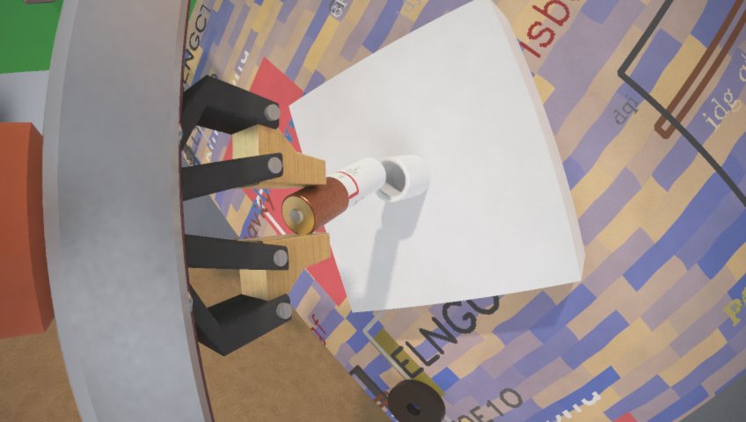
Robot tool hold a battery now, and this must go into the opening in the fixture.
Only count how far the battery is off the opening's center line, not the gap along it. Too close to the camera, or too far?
Too far.
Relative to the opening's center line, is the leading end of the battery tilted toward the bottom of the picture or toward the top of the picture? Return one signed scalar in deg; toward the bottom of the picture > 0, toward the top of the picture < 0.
-10.4
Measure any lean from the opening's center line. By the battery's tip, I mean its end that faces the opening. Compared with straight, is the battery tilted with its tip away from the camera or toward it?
It's tilted with its tip away from the camera.
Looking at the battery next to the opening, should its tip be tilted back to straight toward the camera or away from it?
Its tip should be tilted back toward the camera.
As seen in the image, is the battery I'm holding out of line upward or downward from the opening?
upward
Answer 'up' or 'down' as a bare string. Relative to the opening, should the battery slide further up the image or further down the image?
down
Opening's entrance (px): (388, 180)
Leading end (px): (371, 173)
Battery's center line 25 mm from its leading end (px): (339, 191)
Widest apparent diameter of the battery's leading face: 34 px
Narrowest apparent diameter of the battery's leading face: 28 px
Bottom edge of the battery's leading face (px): (375, 189)
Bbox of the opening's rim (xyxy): [374, 162, 404, 197]
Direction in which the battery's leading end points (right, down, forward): [0.47, -0.35, 0.81]
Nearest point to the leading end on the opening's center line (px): (375, 182)
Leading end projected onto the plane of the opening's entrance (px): (384, 171)
